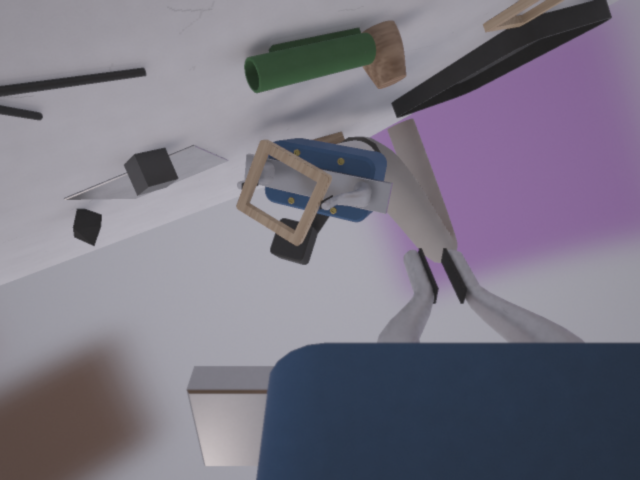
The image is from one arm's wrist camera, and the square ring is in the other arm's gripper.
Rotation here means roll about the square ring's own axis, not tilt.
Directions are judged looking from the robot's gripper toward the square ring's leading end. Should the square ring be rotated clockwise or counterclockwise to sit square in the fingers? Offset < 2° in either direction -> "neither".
Clockwise
